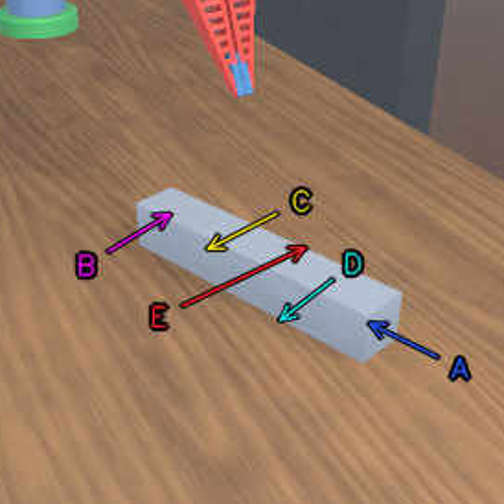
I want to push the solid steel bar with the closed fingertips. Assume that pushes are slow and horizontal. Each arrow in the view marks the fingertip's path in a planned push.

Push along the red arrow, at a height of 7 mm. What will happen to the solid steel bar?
It slides, and turns clockwise by about 45° (seen from above).
